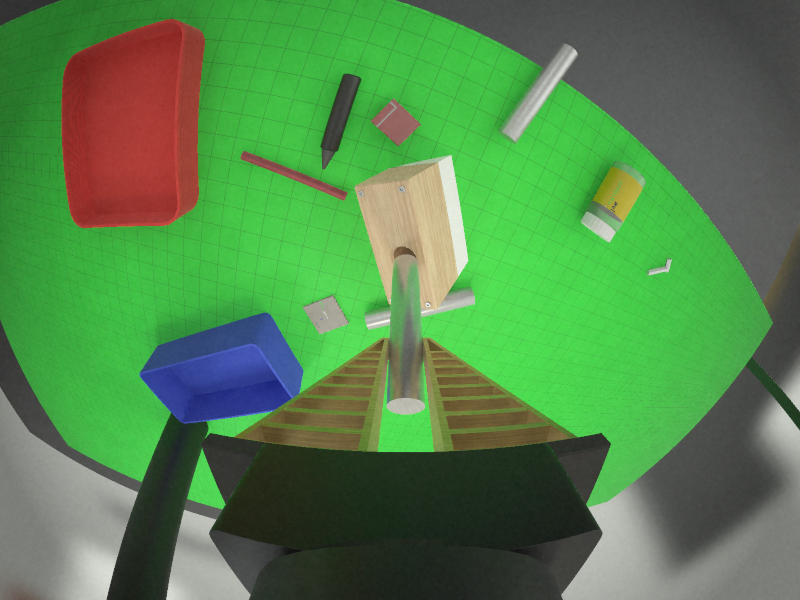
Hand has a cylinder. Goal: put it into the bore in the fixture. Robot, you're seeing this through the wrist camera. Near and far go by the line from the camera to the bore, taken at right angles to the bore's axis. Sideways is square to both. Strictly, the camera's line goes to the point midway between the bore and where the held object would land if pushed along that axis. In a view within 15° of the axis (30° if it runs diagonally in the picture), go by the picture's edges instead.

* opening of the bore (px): (403, 259)
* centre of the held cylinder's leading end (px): (405, 264)
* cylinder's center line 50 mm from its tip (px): (405, 319)
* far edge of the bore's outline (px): (397, 265)
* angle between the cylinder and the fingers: 32.8°
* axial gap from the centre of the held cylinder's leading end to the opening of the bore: 6.3 mm
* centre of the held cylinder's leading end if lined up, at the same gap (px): (399, 263)
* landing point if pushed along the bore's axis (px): (409, 260)
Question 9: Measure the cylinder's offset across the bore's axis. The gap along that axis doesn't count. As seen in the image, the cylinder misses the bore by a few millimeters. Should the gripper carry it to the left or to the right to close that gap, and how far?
To the left, 3.8 mm
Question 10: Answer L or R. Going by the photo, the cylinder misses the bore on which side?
R
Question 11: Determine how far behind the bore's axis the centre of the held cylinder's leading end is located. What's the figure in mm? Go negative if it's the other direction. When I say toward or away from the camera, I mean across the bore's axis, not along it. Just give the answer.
-3.1
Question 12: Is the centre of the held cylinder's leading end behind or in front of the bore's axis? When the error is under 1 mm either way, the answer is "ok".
in front
